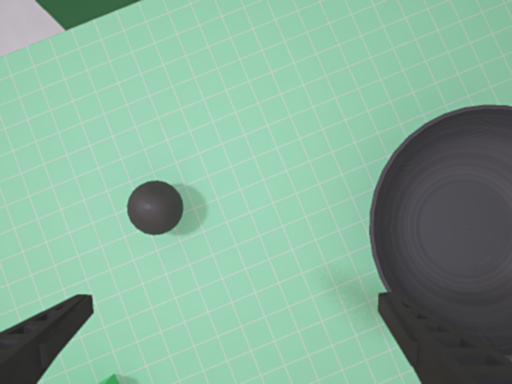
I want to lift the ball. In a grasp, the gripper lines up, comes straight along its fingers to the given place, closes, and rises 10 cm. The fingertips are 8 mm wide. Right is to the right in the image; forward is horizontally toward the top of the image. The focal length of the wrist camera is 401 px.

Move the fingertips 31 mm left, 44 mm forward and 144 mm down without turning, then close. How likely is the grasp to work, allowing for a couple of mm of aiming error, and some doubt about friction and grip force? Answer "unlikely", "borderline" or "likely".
unlikely
